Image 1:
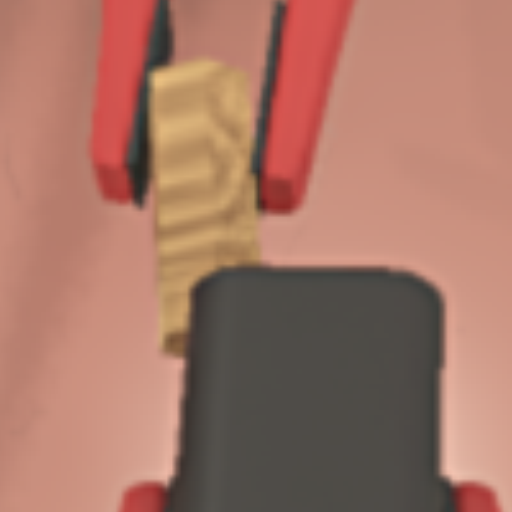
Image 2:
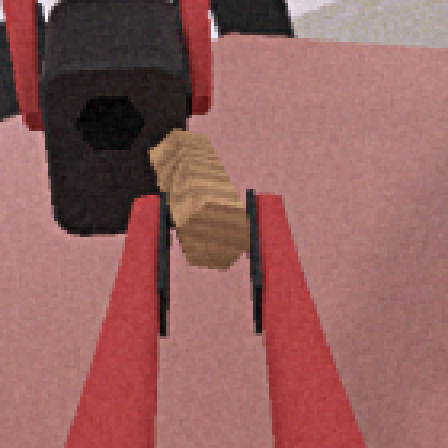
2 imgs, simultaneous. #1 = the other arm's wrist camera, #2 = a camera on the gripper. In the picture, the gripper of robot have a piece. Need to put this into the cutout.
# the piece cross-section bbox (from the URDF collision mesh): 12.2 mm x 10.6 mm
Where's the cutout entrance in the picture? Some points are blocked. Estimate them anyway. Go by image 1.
(326, 321)
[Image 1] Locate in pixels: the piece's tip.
(212, 343)
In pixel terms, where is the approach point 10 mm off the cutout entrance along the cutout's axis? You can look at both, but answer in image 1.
(330, 239)
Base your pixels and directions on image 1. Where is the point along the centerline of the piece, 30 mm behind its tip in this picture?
(197, 93)
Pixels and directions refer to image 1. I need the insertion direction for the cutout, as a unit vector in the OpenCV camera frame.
[-0.04, 0.88, -0.48]
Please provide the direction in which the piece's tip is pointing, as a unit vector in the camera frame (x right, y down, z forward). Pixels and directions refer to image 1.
[0.08, 0.94, -0.34]
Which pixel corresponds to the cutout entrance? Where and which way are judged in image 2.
(110, 123)
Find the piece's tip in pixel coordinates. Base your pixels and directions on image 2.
(182, 159)
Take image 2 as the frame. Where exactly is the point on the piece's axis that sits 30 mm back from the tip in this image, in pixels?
(215, 234)
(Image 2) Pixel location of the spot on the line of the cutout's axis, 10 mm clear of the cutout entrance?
(110, 153)
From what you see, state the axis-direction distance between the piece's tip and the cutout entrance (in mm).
1 mm
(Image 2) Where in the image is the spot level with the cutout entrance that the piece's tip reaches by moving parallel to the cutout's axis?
(182, 155)
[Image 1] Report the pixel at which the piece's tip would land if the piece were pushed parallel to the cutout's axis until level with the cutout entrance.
(211, 354)
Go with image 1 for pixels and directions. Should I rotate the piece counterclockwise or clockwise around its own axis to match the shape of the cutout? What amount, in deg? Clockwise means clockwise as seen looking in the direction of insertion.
counterclockwise, 19°
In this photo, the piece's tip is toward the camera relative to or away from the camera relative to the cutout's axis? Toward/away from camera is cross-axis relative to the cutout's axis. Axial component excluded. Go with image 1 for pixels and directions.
away
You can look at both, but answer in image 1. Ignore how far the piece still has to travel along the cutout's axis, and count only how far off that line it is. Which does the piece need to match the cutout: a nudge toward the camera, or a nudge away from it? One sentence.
It needs a nudge toward the camera.
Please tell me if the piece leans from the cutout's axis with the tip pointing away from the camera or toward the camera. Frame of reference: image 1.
away
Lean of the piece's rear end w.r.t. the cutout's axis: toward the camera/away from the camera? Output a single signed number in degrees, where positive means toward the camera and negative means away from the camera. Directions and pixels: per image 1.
9
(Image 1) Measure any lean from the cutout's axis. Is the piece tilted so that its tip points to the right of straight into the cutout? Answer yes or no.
yes
